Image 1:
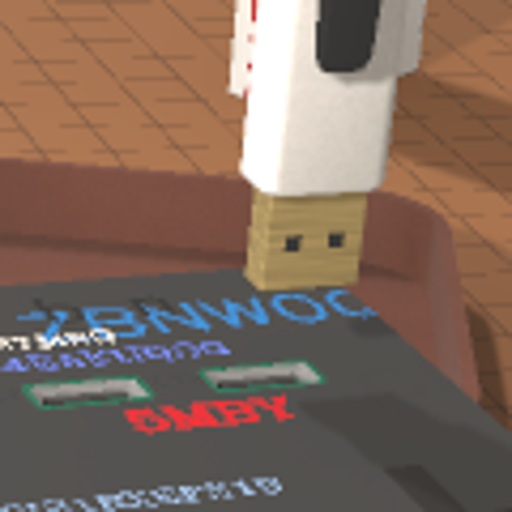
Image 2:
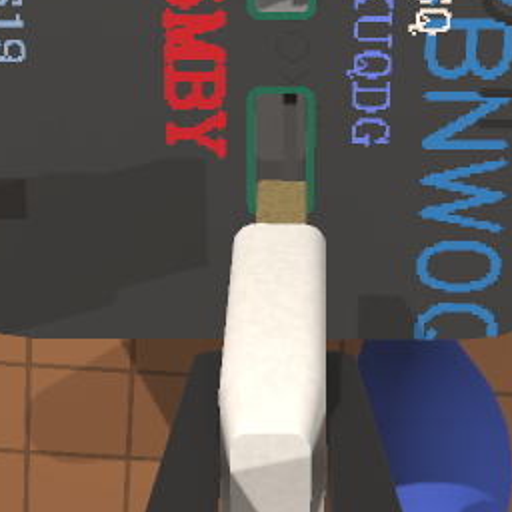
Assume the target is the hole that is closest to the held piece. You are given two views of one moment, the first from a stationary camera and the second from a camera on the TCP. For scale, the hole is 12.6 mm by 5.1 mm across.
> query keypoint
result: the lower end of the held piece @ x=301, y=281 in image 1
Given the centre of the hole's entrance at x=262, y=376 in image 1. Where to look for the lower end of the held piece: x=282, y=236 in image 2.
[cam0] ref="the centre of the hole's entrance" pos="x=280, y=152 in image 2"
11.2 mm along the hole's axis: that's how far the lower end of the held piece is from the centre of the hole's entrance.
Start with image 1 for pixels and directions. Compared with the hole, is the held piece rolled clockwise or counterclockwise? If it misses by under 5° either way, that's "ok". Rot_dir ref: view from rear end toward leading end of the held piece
ok
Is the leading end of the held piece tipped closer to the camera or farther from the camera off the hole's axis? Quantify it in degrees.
1° farther
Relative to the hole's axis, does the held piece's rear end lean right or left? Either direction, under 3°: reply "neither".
neither
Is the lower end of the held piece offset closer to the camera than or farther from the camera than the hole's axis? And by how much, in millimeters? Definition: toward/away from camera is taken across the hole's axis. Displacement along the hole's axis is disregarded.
2 mm farther
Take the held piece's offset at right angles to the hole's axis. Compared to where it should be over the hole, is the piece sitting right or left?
right
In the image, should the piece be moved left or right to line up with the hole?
Left
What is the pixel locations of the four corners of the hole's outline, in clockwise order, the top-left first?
x=202, y=372, x=303, y=363, x=322, y=380, x=220, y=390
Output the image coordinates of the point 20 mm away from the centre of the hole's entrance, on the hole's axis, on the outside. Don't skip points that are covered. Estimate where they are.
x=278, y=210
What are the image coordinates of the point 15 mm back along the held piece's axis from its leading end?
x=315, y=155
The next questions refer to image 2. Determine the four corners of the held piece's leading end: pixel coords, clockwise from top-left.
x=258, y=179, x=306, y=179, x=306, y=292, x=259, y=292
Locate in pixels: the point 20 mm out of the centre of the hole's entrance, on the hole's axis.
x=281, y=244
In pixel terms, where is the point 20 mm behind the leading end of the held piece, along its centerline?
x=277, y=342
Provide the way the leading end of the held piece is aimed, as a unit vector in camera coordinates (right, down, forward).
[0.02, -0.43, 0.90]
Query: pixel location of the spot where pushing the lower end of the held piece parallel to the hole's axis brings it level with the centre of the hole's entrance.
x=282, y=186
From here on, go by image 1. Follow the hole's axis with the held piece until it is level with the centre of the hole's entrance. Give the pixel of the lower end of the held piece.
x=291, y=373
